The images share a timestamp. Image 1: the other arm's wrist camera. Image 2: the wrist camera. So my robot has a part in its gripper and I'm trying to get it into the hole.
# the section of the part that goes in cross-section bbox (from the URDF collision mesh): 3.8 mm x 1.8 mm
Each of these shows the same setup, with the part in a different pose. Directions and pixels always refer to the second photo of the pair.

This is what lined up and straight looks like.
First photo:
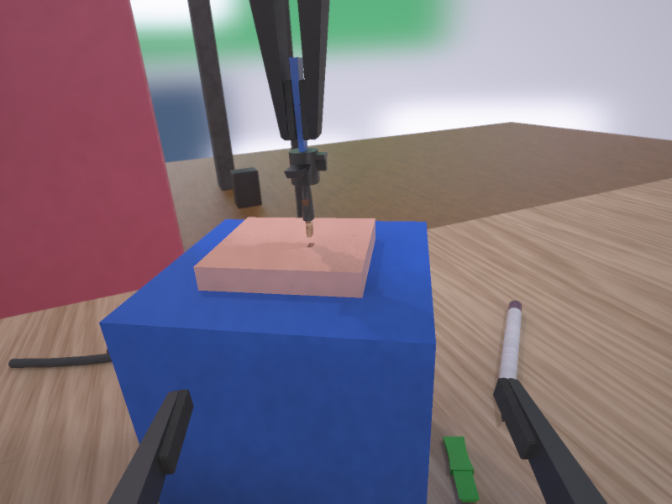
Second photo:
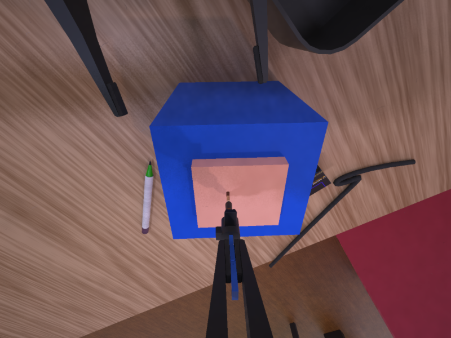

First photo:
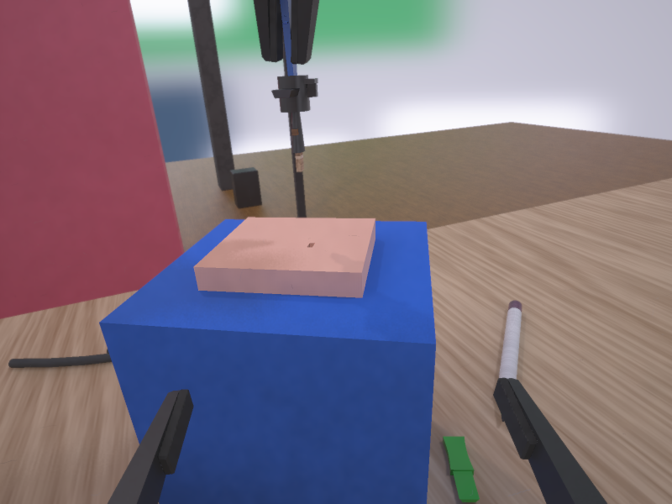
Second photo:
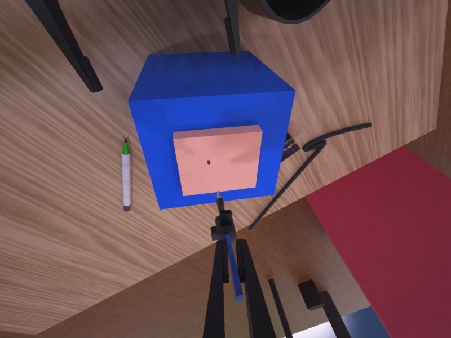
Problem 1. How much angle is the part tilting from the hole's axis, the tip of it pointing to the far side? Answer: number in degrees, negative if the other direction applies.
-0.6
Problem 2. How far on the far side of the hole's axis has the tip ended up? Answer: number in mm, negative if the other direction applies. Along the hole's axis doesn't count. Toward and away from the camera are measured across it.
3.7
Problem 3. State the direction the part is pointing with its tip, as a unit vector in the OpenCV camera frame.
[-0.17, -0.64, 0.75]
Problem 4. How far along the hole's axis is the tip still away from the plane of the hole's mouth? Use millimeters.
27.5 mm

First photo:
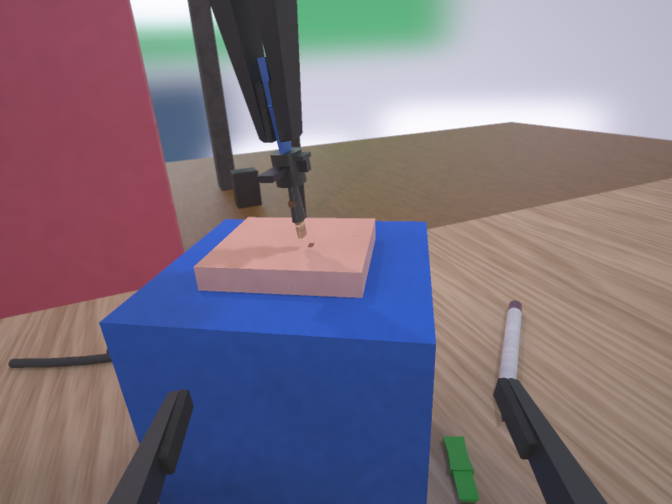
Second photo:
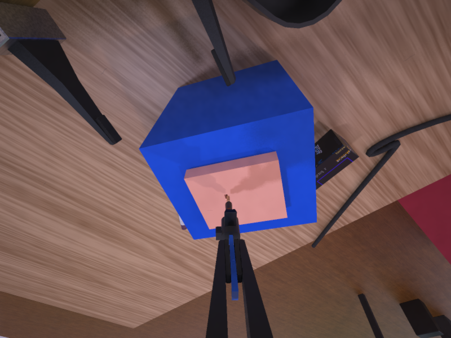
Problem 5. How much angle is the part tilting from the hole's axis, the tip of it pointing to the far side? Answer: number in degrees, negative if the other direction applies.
4.8
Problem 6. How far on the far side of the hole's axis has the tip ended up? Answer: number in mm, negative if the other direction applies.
-3.7
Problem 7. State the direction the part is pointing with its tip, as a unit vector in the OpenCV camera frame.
[-0.04, -0.54, 0.84]
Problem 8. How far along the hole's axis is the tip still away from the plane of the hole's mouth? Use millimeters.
4.7 mm

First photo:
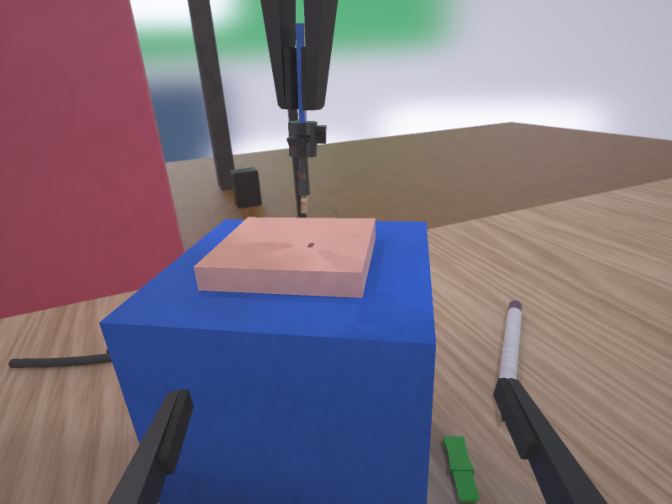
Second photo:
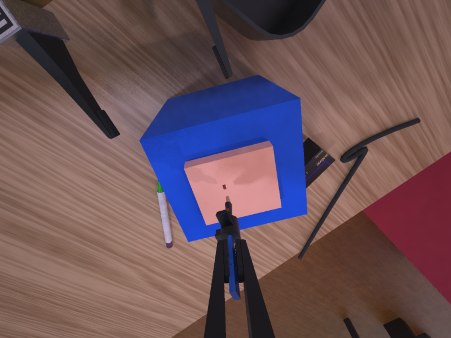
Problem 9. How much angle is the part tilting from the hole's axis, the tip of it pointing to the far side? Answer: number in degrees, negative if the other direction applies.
-2.7
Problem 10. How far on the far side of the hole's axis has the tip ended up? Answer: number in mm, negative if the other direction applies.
-0.4
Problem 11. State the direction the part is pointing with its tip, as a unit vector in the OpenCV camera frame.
[-0.04, -0.54, 0.84]
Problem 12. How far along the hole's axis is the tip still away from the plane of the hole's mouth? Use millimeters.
13.1 mm
